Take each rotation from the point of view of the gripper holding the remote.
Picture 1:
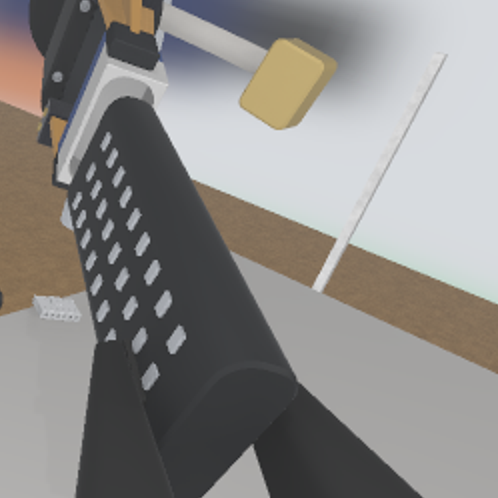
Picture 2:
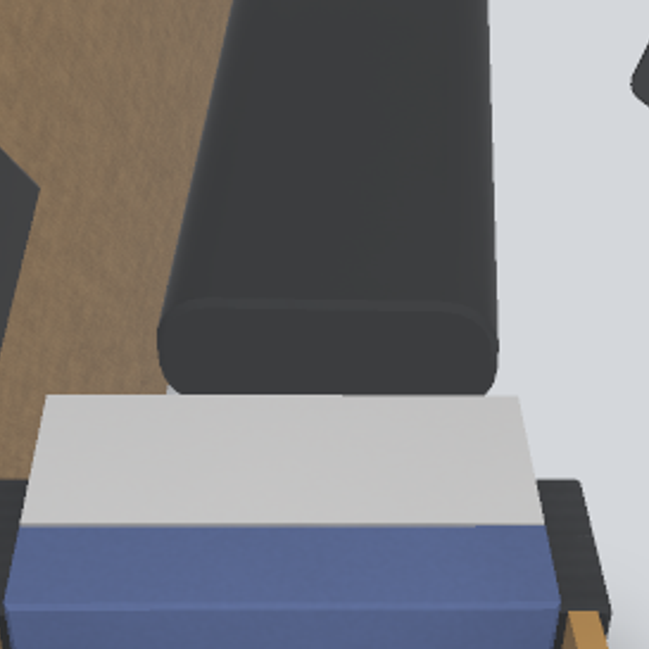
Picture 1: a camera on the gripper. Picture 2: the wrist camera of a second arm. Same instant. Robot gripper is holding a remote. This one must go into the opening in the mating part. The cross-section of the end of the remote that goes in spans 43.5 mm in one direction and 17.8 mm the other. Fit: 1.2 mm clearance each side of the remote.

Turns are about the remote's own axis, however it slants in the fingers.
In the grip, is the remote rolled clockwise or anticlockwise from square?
Clockwise
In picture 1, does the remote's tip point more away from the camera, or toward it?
Away
